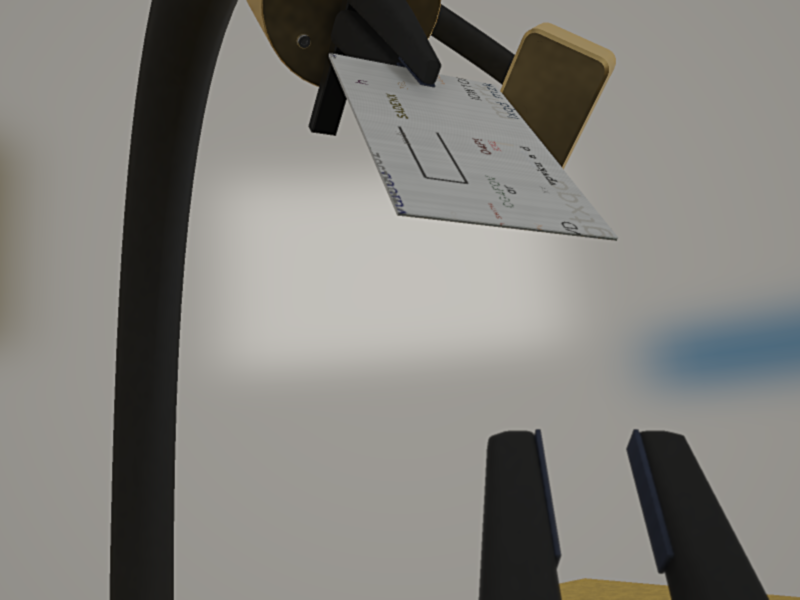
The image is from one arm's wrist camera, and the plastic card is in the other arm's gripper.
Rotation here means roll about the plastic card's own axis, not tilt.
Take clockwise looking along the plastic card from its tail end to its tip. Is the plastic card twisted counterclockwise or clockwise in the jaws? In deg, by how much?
clockwise, 3°
